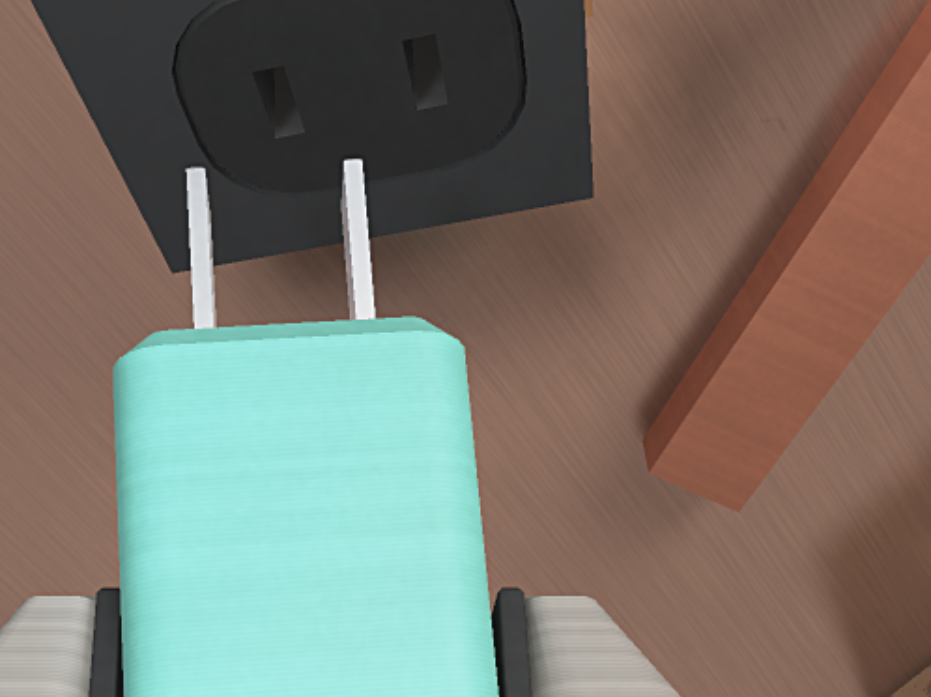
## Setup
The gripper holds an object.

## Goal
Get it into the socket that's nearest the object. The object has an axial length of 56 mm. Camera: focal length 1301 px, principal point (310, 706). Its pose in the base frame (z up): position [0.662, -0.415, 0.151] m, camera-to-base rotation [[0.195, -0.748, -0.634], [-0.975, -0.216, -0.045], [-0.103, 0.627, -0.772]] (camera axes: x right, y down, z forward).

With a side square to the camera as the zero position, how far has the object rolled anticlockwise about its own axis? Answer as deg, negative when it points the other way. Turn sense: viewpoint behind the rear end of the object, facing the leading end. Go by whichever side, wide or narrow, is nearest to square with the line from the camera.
-1
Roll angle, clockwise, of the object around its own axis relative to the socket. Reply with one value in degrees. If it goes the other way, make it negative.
14
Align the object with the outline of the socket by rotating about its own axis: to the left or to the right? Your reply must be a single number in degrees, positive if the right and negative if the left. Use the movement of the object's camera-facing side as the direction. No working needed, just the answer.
-14
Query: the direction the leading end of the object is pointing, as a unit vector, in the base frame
[0.58, 0.26, -0.77]
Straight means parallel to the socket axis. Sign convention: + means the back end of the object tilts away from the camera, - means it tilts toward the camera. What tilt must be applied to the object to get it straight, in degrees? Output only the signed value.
-8
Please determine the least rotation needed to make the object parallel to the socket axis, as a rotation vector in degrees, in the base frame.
[-4, 7, 0]
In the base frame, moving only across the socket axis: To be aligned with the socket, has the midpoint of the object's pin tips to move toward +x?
Yes
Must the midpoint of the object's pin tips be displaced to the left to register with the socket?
No
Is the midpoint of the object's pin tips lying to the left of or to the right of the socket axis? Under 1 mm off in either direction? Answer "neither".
Left
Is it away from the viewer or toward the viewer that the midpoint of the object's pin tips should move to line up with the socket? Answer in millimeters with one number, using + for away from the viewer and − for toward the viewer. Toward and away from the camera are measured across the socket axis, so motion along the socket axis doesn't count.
-1
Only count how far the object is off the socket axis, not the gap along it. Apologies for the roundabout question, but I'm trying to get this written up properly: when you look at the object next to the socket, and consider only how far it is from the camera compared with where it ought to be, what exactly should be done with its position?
Move it closer to the camera
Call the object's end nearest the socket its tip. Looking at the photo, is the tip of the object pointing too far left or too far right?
It's pointing too far left.
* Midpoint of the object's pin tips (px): (274, 184)
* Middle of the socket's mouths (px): (351, 88)
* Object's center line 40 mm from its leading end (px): (305, 648)
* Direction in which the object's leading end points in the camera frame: [-0.06, -0.97, 0.22]
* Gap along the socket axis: 9 mm
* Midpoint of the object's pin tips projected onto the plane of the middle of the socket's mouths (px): (273, 98)
